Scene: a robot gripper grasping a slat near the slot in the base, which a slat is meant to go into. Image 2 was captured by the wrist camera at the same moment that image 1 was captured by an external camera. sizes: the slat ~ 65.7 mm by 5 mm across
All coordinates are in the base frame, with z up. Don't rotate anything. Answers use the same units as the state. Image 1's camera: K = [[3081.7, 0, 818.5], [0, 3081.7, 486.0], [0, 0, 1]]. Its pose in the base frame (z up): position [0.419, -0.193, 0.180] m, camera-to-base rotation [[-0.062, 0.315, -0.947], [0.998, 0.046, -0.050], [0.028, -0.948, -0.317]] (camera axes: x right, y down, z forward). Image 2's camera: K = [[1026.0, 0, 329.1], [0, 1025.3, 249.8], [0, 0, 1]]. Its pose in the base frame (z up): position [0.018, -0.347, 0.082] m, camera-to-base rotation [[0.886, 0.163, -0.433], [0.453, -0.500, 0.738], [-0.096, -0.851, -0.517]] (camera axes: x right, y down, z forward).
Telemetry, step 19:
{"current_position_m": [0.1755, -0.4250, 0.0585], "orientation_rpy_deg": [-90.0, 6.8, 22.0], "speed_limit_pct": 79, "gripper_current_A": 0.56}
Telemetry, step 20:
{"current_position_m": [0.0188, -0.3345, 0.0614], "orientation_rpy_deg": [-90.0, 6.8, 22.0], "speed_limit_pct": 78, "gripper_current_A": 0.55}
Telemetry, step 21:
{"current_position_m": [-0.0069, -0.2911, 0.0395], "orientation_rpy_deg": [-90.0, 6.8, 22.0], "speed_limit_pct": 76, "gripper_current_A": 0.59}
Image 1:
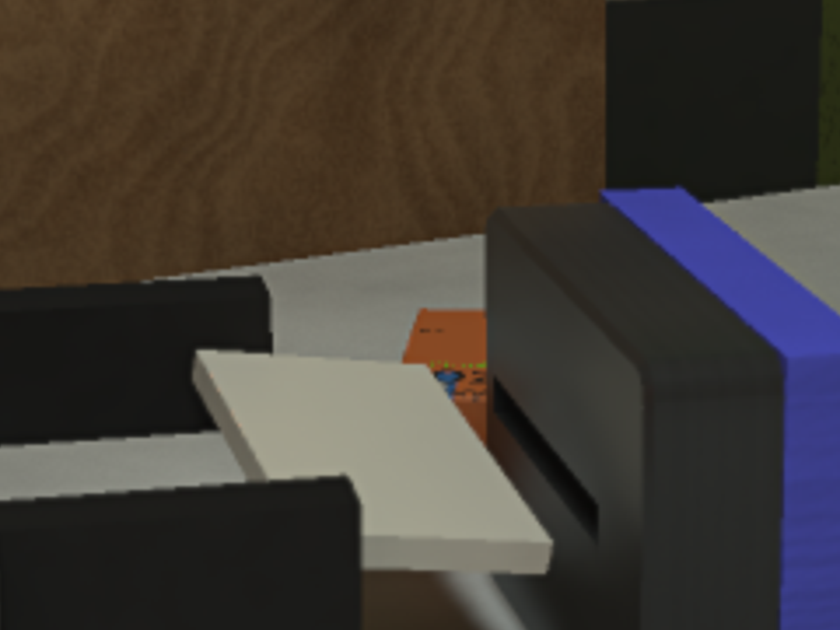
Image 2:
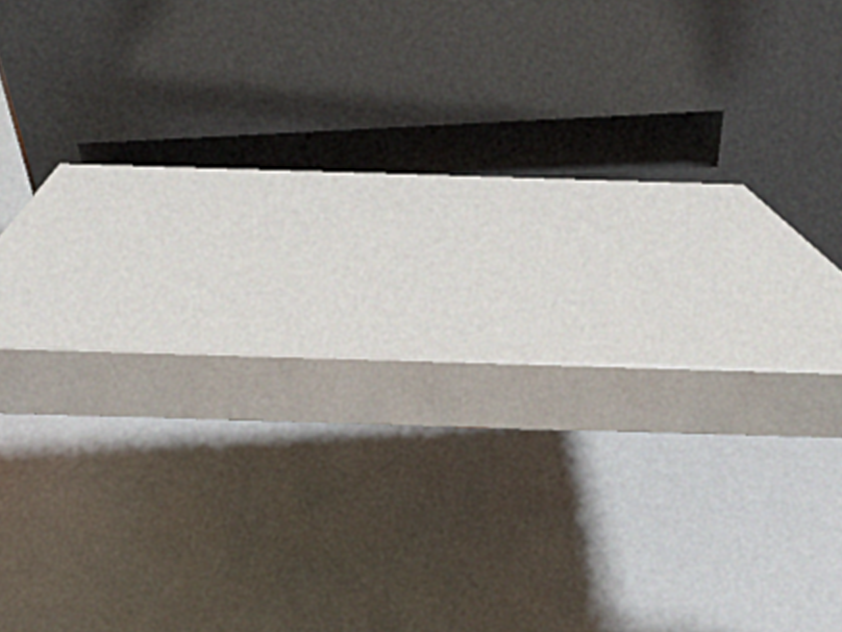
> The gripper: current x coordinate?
-0.0069
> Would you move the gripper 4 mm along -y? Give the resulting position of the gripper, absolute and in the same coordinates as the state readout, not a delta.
[-0.0069, -0.2951, 0.0395]
